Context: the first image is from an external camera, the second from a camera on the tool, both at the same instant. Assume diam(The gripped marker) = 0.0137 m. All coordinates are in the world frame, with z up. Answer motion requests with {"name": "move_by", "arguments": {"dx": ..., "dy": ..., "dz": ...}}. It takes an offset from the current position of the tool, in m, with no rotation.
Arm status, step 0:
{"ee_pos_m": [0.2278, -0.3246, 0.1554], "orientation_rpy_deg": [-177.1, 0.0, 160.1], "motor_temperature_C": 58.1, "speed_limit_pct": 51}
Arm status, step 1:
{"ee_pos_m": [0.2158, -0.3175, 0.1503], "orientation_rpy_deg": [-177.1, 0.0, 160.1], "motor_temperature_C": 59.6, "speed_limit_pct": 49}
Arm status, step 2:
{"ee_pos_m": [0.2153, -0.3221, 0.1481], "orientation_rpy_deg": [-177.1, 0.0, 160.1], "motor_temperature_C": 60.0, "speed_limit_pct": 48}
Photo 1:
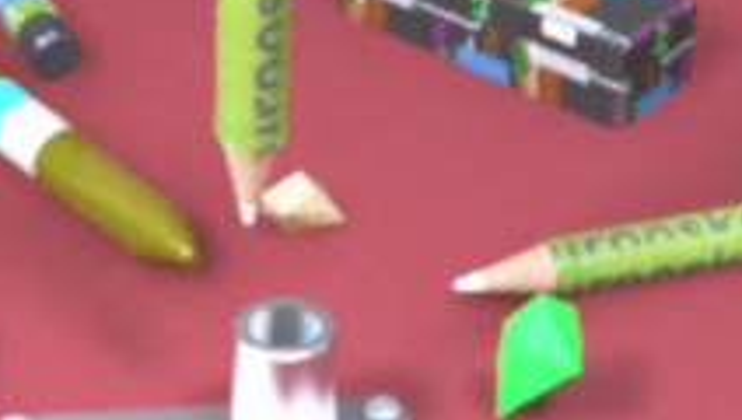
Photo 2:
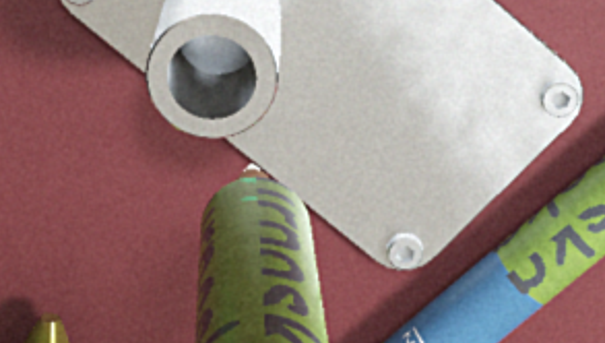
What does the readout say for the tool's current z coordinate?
0.1481 m
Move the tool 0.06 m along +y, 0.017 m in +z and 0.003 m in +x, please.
{"name": "move_by", "arguments": {"dx": 0.0030, "dy": 0.0600, "dz": 0.0170}}
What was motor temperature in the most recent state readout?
60.0 C
